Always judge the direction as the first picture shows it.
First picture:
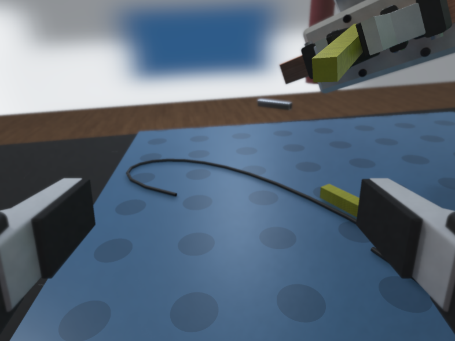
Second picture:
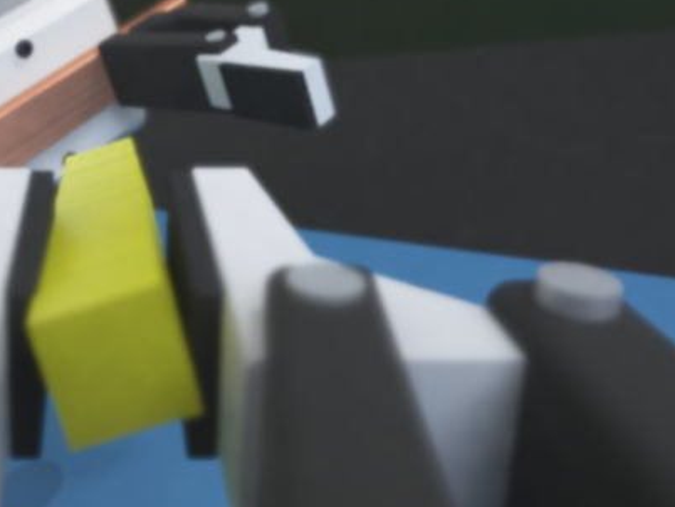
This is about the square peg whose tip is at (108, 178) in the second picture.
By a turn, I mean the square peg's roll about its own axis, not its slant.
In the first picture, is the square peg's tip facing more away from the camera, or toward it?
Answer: toward
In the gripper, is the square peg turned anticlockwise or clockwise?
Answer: clockwise
